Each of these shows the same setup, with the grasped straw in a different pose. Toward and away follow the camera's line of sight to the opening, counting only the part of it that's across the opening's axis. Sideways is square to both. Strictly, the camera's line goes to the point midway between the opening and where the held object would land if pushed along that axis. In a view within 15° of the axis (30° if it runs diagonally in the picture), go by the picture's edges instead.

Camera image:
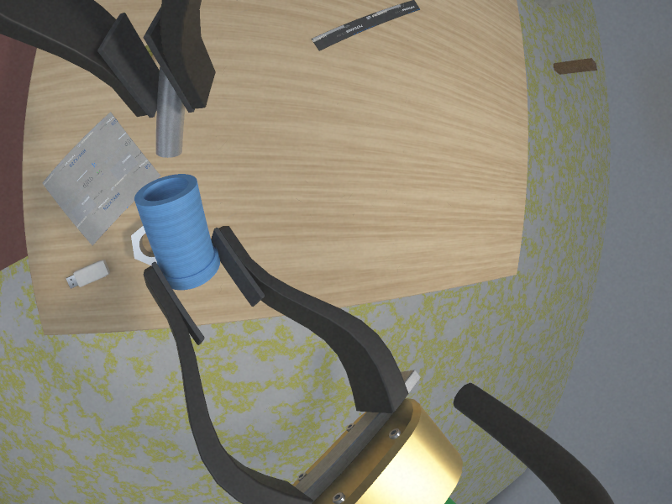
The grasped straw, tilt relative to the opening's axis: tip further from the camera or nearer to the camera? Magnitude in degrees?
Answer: Further, 8.7 deg
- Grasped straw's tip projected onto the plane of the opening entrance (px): (175, 179)
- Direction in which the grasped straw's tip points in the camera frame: [-0.27, 0.74, 0.61]

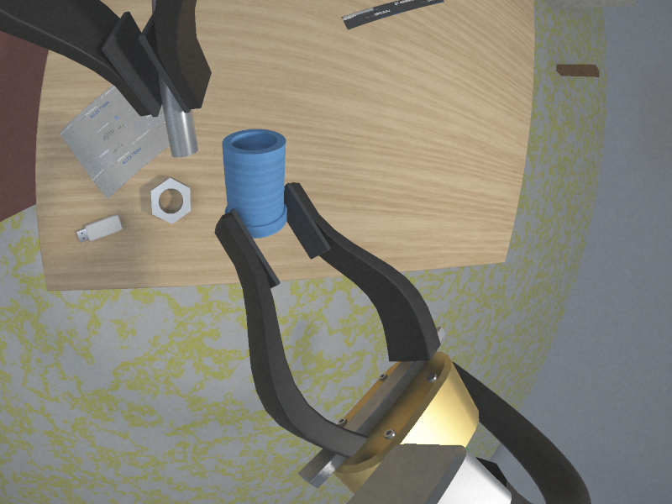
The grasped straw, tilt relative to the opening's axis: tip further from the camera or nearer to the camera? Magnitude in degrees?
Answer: Nearer, 5.4 deg
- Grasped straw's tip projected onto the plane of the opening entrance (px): (185, 153)
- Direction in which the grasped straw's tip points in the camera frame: [-0.03, 0.77, 0.63]

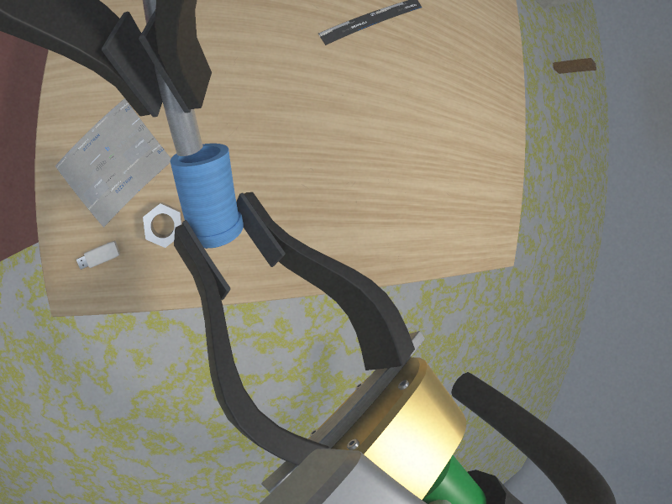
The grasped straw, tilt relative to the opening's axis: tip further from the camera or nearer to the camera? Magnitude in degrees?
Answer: Further, 5.3 deg
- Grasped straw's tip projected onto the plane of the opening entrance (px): (192, 165)
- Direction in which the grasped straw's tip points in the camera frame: [0.00, 0.70, 0.72]
